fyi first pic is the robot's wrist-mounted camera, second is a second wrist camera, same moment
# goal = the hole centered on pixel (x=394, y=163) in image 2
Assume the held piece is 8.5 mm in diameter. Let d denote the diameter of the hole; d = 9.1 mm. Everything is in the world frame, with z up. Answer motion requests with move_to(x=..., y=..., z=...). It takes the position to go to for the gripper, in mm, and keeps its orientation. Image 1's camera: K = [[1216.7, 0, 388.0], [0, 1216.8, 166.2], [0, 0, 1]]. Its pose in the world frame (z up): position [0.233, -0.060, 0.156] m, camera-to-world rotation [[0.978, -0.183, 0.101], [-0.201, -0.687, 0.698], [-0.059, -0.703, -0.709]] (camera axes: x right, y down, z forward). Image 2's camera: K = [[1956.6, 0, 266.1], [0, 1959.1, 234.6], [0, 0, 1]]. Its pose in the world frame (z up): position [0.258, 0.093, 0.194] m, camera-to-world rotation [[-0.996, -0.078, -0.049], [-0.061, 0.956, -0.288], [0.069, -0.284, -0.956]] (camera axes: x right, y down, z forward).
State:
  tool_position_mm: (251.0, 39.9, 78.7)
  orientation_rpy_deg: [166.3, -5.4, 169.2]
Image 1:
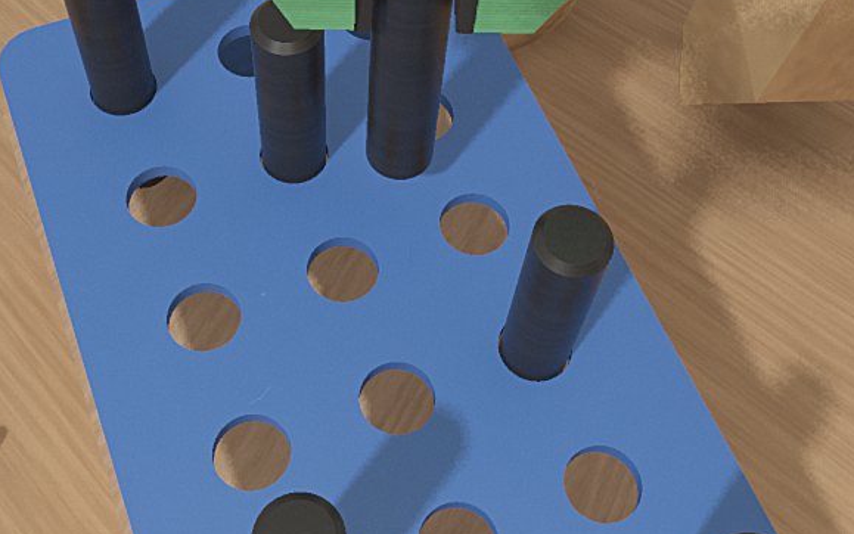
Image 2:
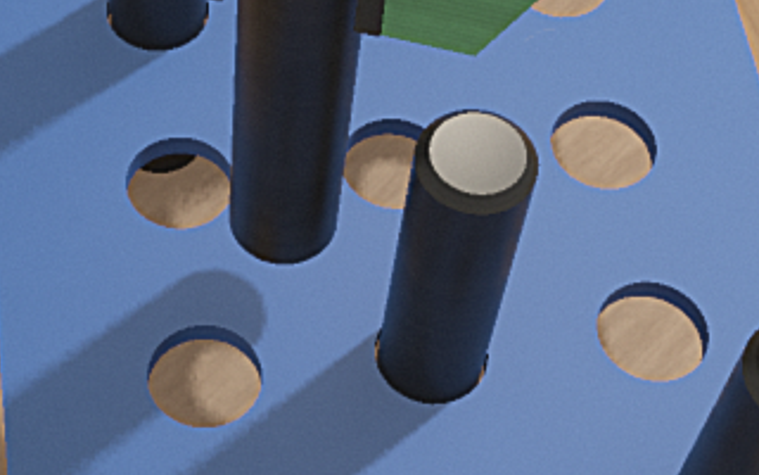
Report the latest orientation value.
[166.3, -5.4, 169.2]
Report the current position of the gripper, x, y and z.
(251.0, 39.9, 78.7)
